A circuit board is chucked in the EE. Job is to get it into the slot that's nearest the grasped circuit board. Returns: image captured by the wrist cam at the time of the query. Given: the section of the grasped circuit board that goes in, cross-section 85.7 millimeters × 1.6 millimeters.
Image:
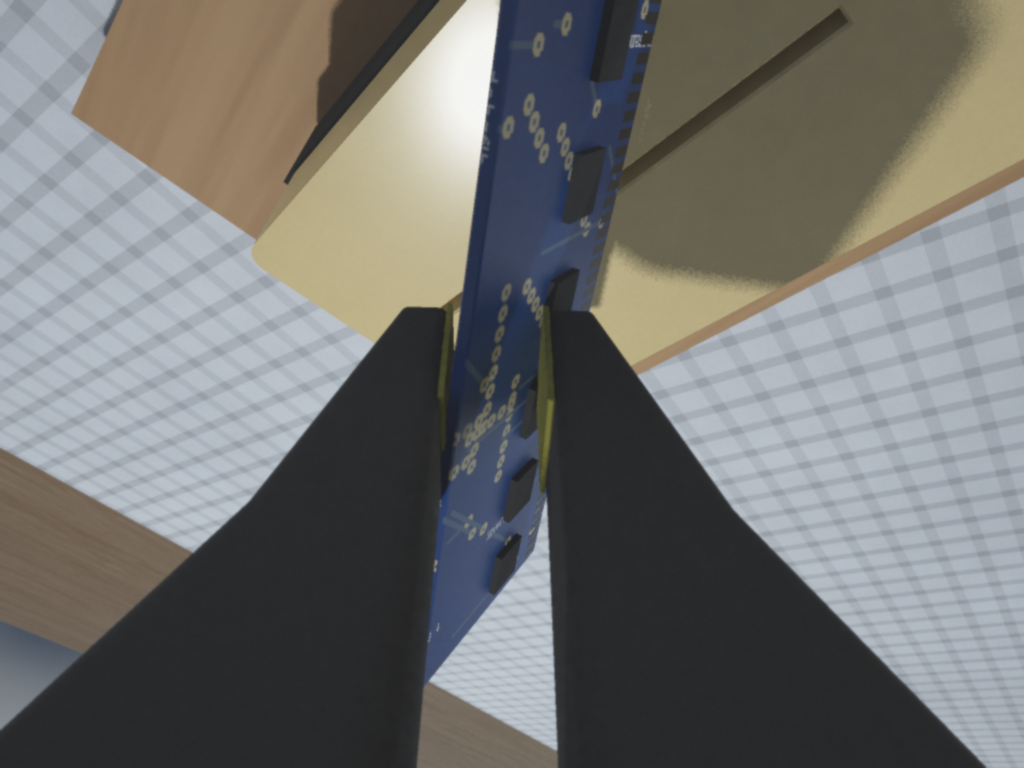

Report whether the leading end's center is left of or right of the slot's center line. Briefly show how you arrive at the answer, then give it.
Leading end at [582, 317], slot at [580, 211]
Gap along the axis ≈ 24.1 mm
Pushed straight in, it lands at [593, 210]
Its miss has a component of 13.4 px right
Scale that way ≈ 6.36 px/mm
Offset = 13.4 / 6.36 = 2.1 mm
Final answer: right

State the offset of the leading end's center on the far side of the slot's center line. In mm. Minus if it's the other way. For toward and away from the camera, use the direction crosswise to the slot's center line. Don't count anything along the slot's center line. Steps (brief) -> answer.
Leading end at [582, 317], slot at [580, 211]
Gap along the axis ≈ 24.1 mm
Pushed straight in, it lands at [593, 210]
Its miss has a component of 3.0 px closer to the camera
Scale that way ≈ 5.26 px/mm
Offset = 3.0 / 5.26 = 0.6 mm
Final answer: -0.6

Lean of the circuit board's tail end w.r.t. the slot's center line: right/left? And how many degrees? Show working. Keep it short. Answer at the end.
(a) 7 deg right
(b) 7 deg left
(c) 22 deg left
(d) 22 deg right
Leading end at [582, 317]
30 mm back along its center line: [464, 409]
If it were straight, that would be at [562, 511]
The difference has a component of 105.8 px left
At about 9.42 px/mm, that's 105.8 / 9.42 = 11.2 mm
Its tail end leans asin(11.2 / 30) = 22° that way, so its leading end points right
Final answer: c

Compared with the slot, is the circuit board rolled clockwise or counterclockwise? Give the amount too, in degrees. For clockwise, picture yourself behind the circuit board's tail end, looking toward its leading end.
counterclockwise, 41 deg

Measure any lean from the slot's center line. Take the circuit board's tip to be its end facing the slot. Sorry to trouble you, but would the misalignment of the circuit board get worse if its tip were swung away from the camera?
Yes

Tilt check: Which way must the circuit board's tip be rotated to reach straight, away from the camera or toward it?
The tip must be rotated 22° toward the camera.

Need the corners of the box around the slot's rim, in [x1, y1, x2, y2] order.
[417, 17, 838, 332]

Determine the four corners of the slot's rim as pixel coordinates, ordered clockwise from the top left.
[417, 325], [828, 17], [838, 31], [426, 332]

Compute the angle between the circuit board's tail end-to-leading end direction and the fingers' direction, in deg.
33 deg

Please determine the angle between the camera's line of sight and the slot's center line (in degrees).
37 deg

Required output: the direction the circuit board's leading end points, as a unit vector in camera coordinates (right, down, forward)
[0.48, -0.39, 0.79]

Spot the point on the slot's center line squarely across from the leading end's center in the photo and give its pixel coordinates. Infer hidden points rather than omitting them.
[567, 319]
